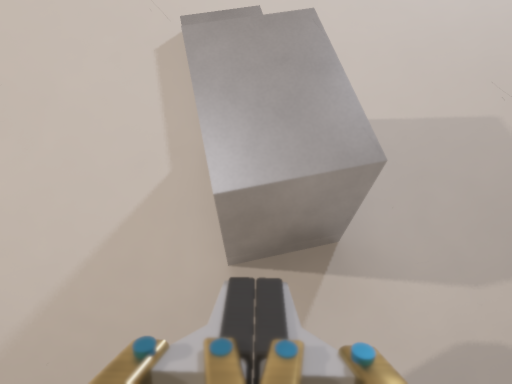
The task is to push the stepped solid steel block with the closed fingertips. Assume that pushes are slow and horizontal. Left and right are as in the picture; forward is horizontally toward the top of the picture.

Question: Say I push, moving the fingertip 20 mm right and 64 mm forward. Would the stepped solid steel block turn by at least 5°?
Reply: Yes

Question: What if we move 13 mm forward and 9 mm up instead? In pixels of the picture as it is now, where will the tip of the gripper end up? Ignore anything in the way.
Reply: (254, 261)

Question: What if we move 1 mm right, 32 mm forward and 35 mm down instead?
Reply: (257, 251)

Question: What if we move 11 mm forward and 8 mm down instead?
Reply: (254, 284)

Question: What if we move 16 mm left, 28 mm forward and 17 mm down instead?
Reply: (211, 245)

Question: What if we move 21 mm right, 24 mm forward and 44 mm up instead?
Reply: (357, 158)
